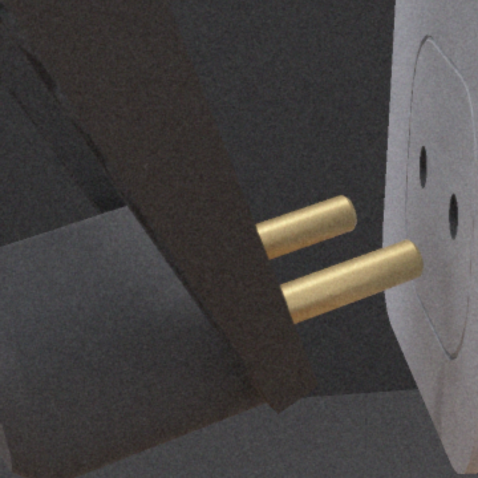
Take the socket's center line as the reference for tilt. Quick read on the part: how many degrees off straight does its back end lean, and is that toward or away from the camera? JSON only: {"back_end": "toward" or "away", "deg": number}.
{"back_end": "toward", "deg": 10}
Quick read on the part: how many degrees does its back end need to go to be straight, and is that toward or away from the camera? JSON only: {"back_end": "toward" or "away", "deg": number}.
{"back_end": "away", "deg": 10}
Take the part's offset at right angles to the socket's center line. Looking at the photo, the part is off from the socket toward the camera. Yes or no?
No
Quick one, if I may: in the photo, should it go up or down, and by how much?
Up, 4.7 mm
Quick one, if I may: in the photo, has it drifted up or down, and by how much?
Down, 4.7 mm
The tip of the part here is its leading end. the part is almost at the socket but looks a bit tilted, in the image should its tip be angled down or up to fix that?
its tip should be angled down.
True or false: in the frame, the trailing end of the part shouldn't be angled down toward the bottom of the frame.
True
